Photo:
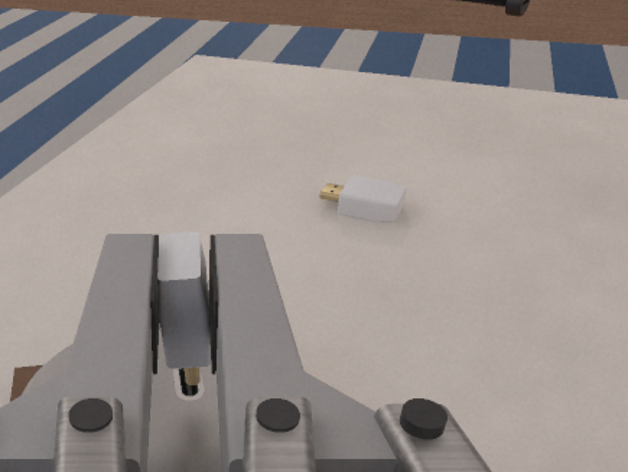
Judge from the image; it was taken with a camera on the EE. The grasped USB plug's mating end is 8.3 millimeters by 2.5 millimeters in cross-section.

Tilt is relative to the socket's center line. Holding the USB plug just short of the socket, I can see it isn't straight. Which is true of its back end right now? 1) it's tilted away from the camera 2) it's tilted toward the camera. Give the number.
2

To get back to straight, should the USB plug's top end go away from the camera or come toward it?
Away

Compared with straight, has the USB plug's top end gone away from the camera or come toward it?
Toward

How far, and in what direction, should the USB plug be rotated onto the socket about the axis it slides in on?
6 degrees counterclockwise

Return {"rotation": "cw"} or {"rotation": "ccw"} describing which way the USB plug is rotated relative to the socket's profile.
{"rotation": "cw"}

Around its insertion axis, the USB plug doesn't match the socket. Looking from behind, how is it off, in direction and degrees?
Clockwise by 6°

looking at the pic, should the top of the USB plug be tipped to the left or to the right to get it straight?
right

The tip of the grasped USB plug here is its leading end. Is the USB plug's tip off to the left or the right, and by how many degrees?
The right, 3°

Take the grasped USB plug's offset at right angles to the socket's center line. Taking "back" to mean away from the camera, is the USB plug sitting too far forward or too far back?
too far forward

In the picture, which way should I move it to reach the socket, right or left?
left

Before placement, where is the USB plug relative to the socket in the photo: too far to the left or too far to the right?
It's too far to the right.
